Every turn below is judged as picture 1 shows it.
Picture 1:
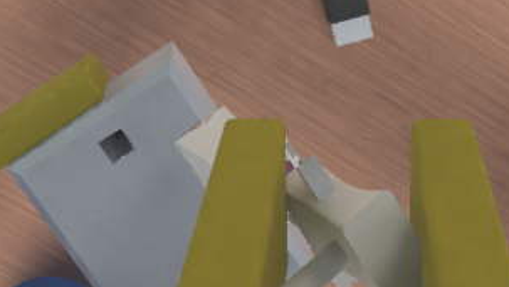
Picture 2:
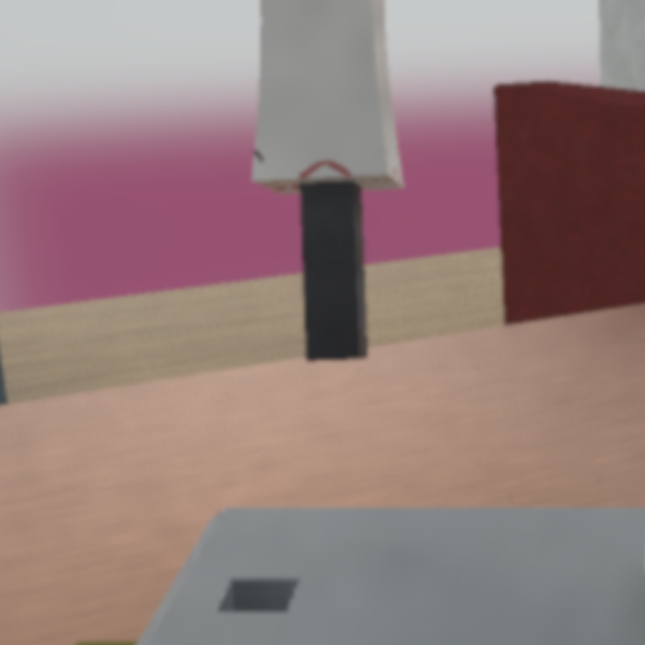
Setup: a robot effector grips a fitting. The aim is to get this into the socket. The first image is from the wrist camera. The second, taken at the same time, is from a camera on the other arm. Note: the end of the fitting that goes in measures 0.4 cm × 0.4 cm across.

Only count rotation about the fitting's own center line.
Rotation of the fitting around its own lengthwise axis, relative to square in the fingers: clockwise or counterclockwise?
Counterclockwise
